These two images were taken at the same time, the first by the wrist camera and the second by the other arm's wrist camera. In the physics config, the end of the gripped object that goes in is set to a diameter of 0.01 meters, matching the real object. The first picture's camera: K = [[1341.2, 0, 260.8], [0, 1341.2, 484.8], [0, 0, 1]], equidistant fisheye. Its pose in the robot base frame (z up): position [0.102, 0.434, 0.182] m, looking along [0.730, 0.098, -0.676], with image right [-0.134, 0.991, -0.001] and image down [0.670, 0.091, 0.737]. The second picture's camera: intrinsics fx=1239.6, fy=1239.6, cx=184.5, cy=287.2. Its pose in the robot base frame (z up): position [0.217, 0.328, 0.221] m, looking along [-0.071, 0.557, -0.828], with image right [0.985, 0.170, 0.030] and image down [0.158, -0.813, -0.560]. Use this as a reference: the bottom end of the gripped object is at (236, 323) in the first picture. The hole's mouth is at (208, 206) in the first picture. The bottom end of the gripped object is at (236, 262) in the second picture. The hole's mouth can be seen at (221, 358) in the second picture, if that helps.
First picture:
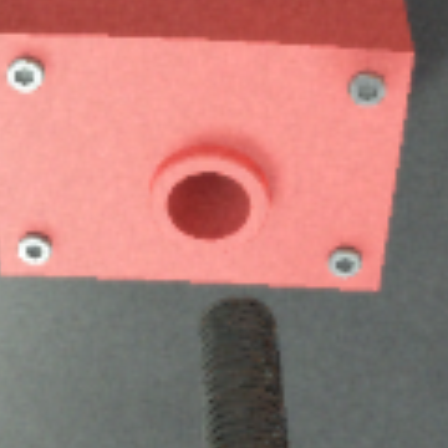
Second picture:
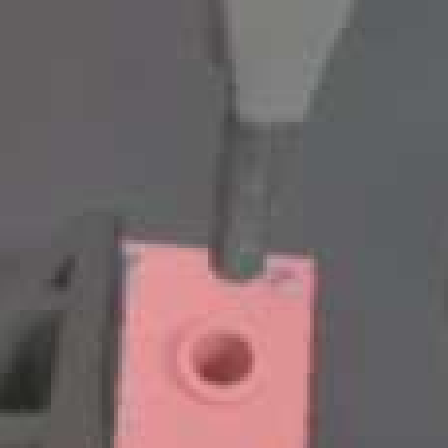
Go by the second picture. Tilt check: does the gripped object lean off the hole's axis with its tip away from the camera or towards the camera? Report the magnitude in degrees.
towards, 4°
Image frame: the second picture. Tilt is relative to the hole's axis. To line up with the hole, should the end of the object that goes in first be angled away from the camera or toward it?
away
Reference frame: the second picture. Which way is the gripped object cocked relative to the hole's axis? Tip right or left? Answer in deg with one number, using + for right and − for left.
-2
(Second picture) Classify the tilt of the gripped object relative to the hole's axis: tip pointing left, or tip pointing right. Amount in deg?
left, 2°
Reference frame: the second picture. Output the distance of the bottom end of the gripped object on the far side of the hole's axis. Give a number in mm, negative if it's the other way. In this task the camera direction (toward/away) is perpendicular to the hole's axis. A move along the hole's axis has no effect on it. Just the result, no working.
4
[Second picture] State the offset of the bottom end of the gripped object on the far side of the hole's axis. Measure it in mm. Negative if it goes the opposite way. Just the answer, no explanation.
4
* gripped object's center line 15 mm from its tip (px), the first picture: (242, 410)
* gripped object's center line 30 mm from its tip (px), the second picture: (256, 132)
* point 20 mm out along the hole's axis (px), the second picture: (228, 295)
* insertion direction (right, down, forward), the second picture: [-0.03, 0.56, 0.83]
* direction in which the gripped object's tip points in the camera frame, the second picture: [-0.06, 0.61, 0.79]
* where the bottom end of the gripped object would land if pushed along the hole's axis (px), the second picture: (228, 338)
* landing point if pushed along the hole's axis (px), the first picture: (239, 212)
